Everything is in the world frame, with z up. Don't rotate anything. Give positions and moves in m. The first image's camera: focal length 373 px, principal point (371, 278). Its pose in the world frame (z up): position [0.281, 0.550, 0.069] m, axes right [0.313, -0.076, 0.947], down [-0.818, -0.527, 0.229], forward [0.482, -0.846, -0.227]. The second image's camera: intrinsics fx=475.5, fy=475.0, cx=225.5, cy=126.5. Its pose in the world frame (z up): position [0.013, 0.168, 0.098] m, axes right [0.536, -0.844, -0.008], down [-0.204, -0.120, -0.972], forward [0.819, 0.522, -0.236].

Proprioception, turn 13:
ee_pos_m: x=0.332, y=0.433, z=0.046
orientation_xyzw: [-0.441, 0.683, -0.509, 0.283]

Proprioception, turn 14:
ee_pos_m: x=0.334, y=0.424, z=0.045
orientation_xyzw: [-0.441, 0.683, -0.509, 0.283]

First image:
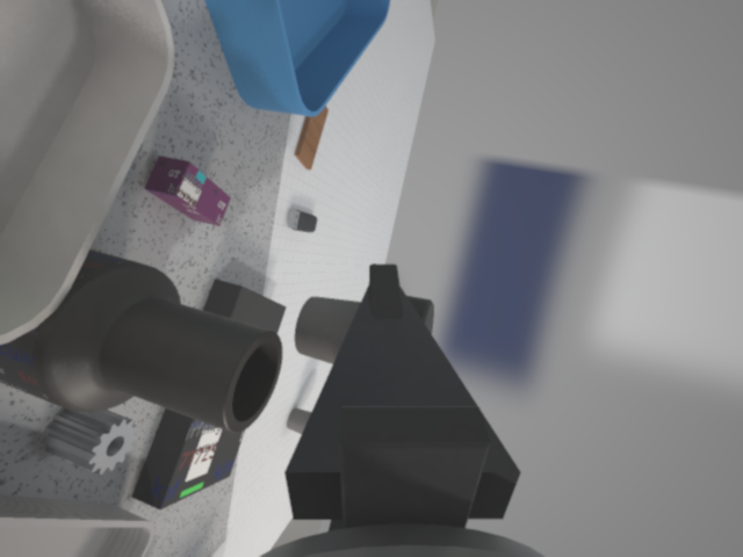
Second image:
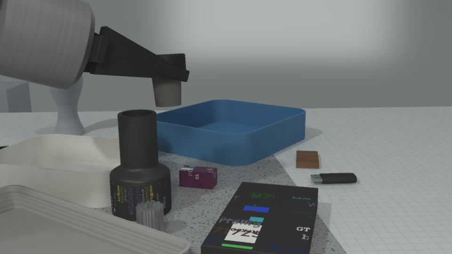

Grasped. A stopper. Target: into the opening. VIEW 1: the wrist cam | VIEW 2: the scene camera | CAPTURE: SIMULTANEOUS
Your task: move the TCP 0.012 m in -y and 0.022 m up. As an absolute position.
x=0.334, y=0.412, z=0.067

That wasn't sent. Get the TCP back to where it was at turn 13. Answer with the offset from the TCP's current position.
x=-0.002, y=0.009, z=0.001

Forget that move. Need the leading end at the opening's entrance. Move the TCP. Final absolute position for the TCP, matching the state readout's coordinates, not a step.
x=0.307, y=0.436, z=0.042
